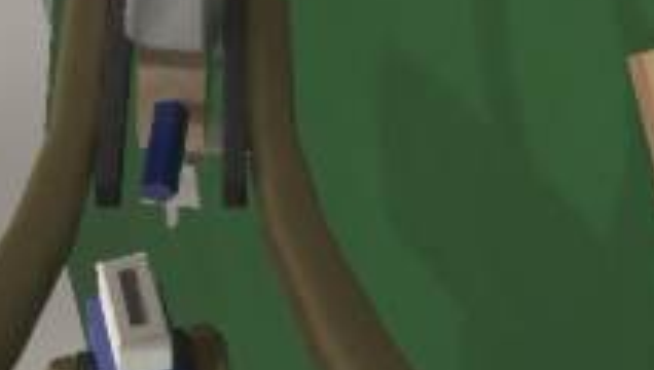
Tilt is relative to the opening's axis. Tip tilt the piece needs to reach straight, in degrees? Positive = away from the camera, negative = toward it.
-2.4°
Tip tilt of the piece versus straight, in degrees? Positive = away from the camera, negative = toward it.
+2.4°
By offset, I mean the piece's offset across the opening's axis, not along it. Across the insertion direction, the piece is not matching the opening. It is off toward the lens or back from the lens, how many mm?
Back from the lens, 11 mm.
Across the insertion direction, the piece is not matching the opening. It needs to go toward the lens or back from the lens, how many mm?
Toward the lens, 11 mm.
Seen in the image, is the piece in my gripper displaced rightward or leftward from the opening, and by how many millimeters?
Rightward, 5 mm
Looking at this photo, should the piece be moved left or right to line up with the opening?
It should be moved left.
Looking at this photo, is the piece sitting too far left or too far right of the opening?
It's sitting too far right.
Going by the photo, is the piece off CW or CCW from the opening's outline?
It's off 20.9° CW.
